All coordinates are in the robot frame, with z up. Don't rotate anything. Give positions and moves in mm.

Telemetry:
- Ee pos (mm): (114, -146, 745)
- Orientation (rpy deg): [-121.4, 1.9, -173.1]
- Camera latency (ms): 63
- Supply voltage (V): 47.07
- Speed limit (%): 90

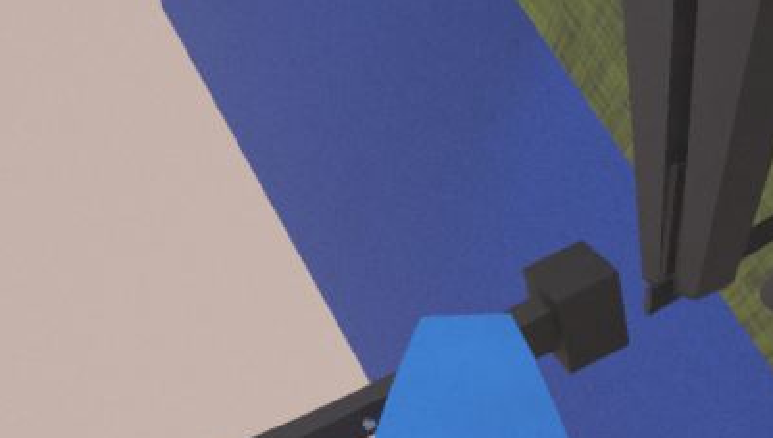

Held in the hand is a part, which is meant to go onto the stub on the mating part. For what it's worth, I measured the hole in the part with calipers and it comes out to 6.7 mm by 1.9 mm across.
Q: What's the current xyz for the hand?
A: (114, -146, 745)

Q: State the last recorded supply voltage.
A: 47.07 V
